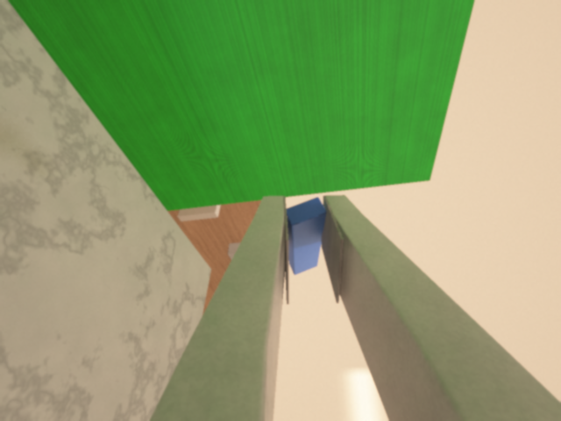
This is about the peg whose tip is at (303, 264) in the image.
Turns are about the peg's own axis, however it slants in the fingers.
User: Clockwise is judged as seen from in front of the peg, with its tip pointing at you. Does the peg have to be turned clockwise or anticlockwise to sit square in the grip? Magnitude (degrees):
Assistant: Anticlockwise, 21°
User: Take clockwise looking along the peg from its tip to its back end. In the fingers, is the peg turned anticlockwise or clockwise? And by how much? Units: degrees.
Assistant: Clockwise, 21°
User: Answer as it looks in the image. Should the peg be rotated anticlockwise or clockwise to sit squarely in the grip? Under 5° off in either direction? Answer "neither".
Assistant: Clockwise
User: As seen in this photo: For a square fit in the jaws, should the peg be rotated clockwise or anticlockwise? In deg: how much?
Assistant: Clockwise, 21°
